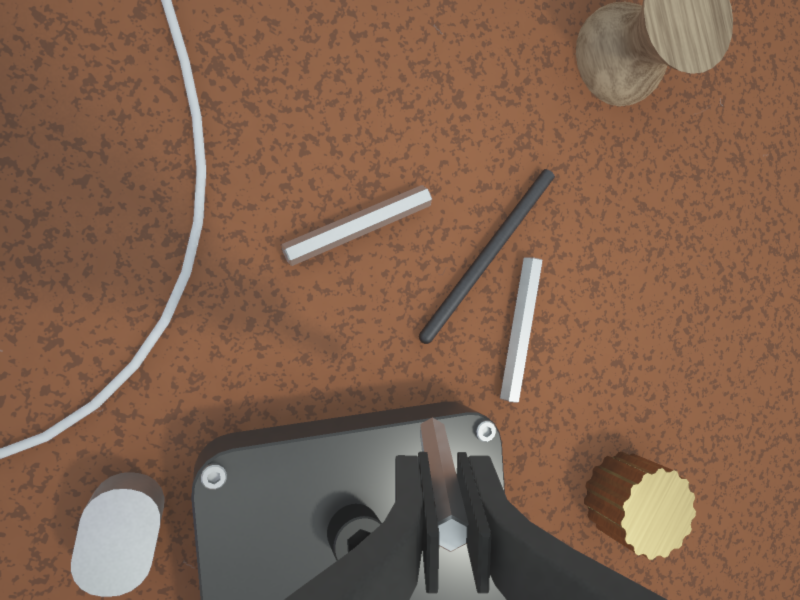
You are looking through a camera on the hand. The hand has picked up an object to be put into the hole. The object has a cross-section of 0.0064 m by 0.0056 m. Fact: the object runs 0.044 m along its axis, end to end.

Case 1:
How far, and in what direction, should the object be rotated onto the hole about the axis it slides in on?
4 degrees counterclockwise
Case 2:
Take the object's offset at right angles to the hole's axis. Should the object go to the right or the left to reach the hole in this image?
The left
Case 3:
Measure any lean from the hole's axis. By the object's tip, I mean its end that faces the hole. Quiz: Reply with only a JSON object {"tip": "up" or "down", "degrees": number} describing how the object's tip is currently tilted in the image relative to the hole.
{"tip": "up", "degrees": 7}
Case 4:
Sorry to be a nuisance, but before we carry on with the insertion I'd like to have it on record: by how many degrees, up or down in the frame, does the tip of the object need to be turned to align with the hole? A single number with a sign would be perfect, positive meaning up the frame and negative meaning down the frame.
-7°
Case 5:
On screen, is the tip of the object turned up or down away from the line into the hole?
up
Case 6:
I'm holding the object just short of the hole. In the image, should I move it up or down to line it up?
down
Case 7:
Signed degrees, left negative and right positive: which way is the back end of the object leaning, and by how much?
-17°
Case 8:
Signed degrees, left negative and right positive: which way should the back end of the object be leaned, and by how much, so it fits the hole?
+17°
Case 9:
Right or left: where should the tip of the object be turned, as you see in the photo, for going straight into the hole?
left
